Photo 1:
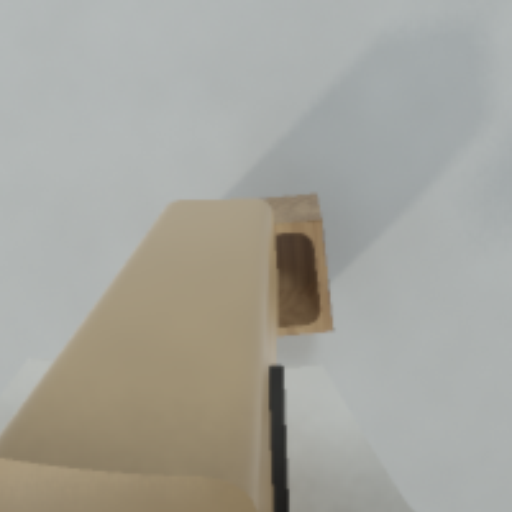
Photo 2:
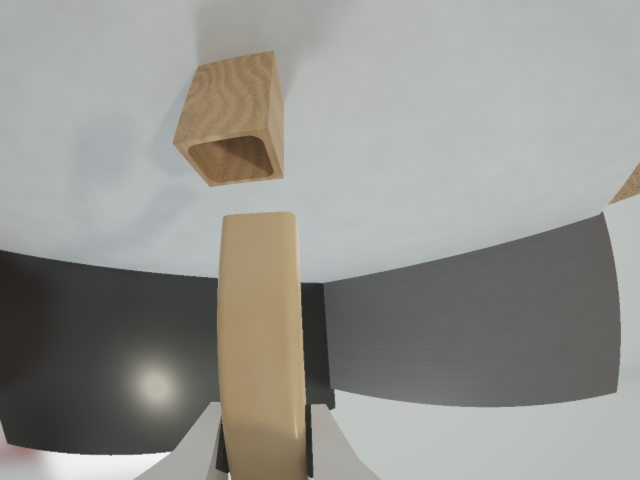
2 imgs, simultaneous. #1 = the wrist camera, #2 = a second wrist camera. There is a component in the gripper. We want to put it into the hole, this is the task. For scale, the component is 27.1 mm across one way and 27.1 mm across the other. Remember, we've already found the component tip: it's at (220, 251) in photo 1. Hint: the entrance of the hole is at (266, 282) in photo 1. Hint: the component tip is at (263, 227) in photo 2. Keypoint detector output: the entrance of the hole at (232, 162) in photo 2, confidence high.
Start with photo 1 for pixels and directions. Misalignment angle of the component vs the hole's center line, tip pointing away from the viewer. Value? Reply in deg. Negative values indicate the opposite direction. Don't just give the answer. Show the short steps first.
Tip at (220, 251)
50 mm back along its center line: (194, 338)
If it were straight, that would be at (187, 320)
The difference has a component of 15.4 px away from the viewer
At about 5.04 px/mm, that's 15.4 / 5.04 = 3.1 mm
Its tail end leans asin(3.1 / 50) = 4° that way, so its tip points toward the viewer
=> -4
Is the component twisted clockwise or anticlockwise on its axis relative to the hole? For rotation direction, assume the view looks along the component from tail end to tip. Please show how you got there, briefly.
Across its tip, its midline runs from (165, 252) to (275, 249)
Matched to the hole, that would run from (166, 254) to (275, 247)
So it's rolled about 2° clockwise
=> clockwise
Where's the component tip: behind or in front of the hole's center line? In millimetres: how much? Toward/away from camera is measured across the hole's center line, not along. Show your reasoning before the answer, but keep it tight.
Photo 1: tip at (220, 251), hole at (266, 282)
Photo 2: tip at (263, 227), hole at (232, 162)
Let g be the gap along the axis, d the offset away from photo 1's camera, and s the offset to the right in photo 1
s ≈ -13.8 mm
In photo 1 it looks -5.9 mm out along the axis: 0.3 g + 0.95 d + 0.11 s = -5.9
In photo 2 it looks 24.3 mm out along the axis: 0.84 g - 0.54 d + 0.01 s = 24.3
Solving: g = 21.7 mm, d = -11.5 mm
=> 11.5 mm in front
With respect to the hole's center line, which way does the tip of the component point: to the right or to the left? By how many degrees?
2 deg left
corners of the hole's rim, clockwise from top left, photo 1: (210, 238), (312, 230), (322, 323), (222, 331)
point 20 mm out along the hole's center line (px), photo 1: (263, 305)
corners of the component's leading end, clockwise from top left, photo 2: (219, 215), (294, 210), (299, 238), (239, 240)
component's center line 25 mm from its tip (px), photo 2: (262, 291)
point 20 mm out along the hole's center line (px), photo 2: (228, 211)
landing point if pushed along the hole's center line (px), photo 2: (263, 179)
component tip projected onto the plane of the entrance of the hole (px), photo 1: (229, 232)
